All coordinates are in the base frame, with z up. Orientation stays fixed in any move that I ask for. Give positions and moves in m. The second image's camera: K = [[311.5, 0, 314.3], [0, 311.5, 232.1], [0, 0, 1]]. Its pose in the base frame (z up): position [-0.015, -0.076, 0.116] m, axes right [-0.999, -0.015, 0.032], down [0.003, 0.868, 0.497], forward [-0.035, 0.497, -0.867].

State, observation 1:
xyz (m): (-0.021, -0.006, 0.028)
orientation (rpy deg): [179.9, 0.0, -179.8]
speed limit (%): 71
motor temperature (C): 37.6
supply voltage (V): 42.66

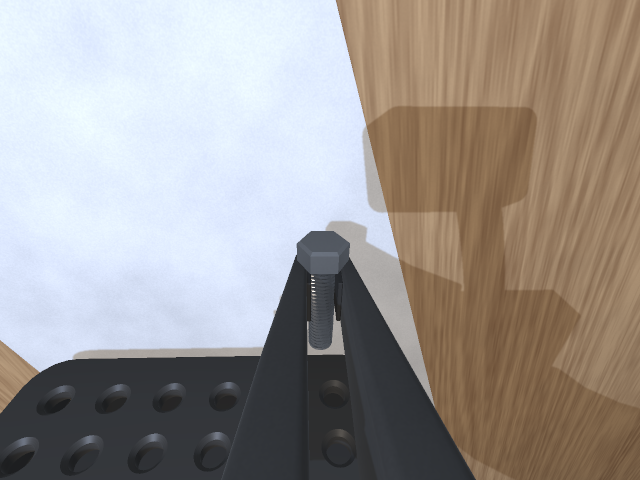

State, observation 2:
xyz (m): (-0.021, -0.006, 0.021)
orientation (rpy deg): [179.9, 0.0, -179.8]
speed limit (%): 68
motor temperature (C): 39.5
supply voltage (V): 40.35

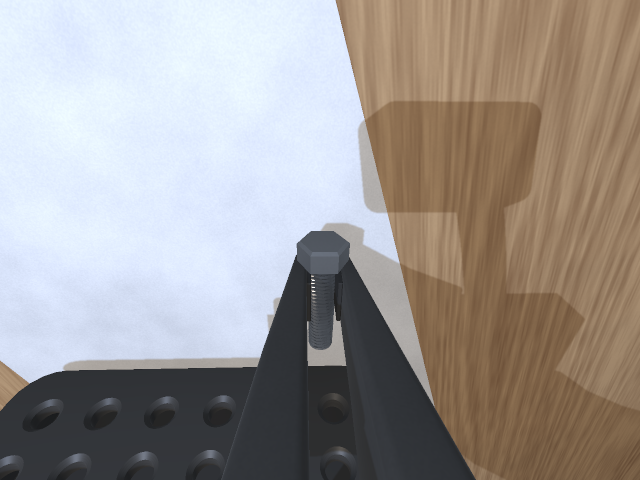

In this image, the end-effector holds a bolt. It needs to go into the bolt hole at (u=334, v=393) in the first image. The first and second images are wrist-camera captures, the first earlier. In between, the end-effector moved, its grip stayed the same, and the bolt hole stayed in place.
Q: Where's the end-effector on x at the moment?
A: -0.021 m
